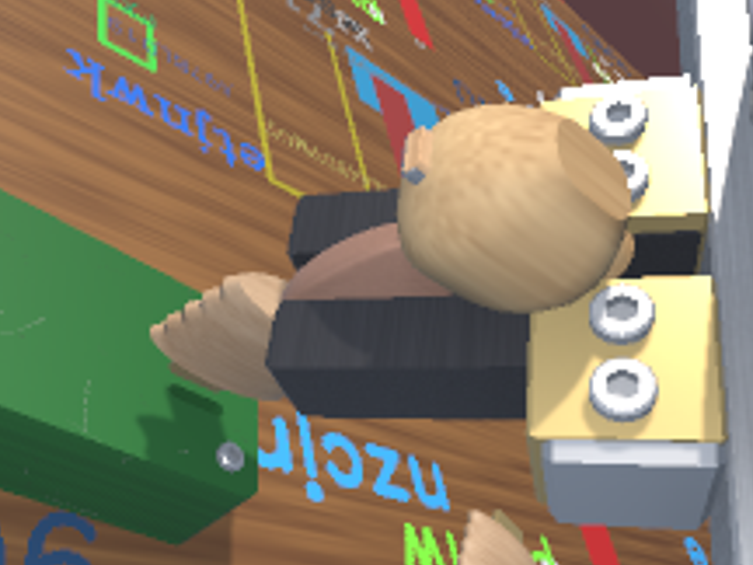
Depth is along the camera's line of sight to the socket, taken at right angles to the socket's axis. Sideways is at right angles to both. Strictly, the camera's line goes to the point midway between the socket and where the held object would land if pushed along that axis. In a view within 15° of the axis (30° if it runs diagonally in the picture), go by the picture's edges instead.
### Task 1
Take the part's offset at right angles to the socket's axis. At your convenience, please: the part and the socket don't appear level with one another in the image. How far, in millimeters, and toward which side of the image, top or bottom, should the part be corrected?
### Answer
Toward the bottom, 2.9 mm
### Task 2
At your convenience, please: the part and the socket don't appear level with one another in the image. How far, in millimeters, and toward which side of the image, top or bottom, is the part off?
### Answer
Toward the top, 2.9 mm
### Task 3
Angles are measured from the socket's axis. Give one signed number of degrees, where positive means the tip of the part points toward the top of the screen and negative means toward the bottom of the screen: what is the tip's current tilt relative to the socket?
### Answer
8.0
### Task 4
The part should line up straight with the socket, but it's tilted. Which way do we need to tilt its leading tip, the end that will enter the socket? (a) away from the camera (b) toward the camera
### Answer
b
